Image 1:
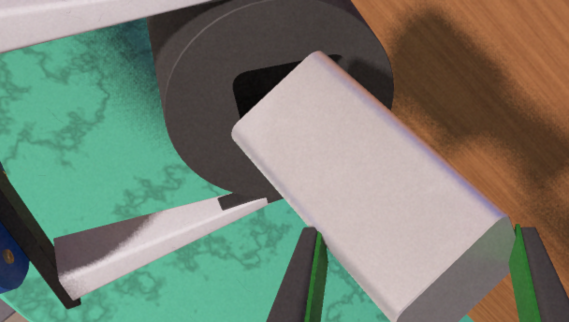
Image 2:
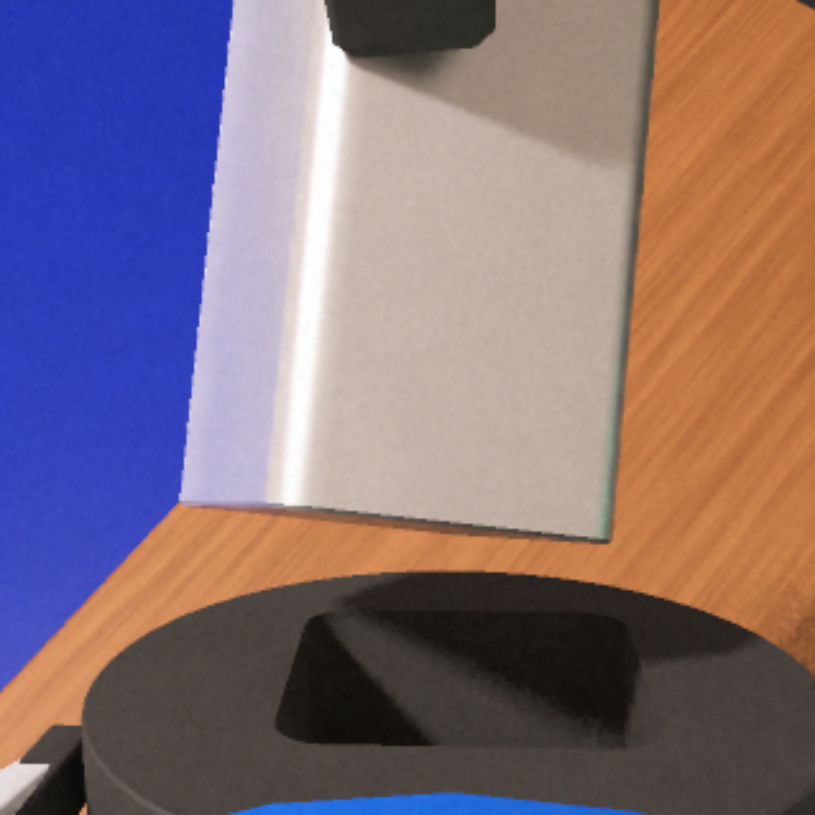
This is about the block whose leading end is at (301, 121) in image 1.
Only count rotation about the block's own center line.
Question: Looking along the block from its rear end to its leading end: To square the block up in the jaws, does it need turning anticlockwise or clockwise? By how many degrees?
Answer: Clockwise, 22°
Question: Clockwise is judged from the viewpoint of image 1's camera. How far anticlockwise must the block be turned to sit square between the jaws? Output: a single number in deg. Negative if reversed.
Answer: -22
